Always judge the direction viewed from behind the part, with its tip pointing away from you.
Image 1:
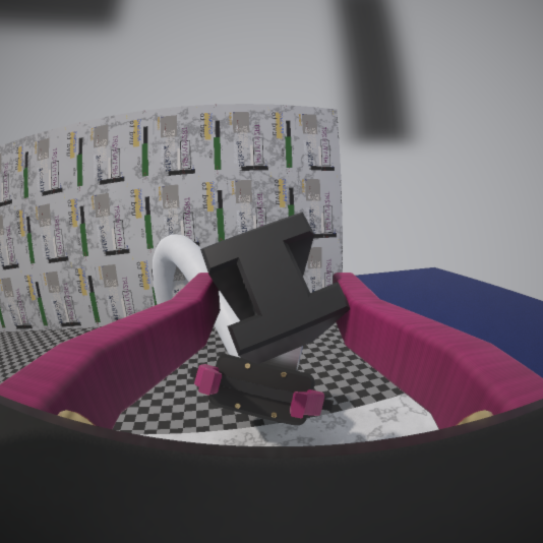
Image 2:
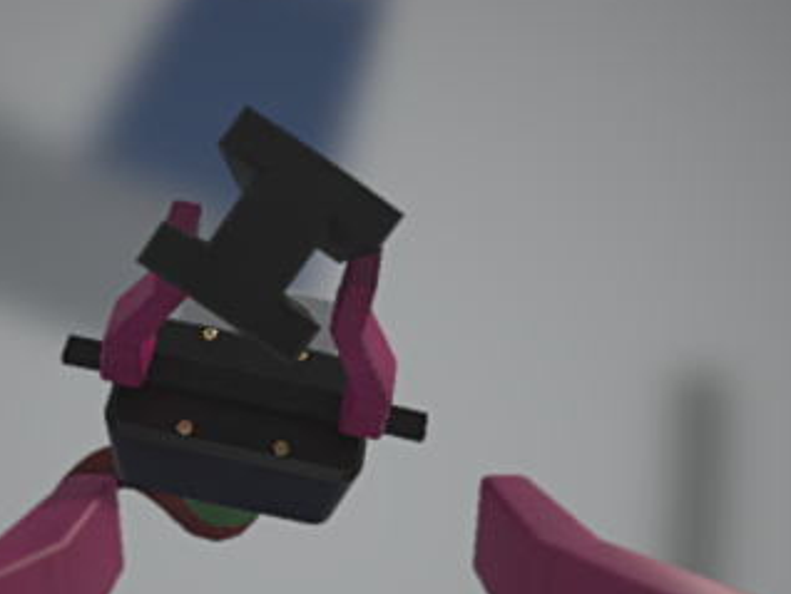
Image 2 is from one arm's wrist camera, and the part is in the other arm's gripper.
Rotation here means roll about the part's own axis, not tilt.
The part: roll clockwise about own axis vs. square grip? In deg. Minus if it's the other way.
-22
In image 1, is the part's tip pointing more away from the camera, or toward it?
Away
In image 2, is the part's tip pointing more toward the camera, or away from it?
Toward
